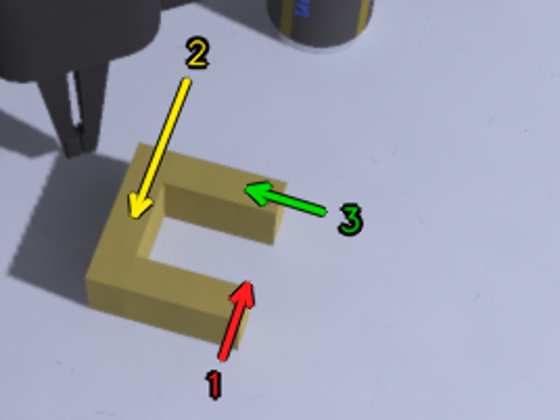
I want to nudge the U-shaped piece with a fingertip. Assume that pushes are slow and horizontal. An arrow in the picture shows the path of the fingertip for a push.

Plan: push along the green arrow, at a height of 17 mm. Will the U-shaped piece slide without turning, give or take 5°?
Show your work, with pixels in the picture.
The push goes from (322, 212) to (249, 189).
In the picture, it goes mostly left.
The center of mass is at (175, 242).
The push's line passes above the center of mass.
Pushing left, above the center of mass, turns it counterclockwise.
Answer: No
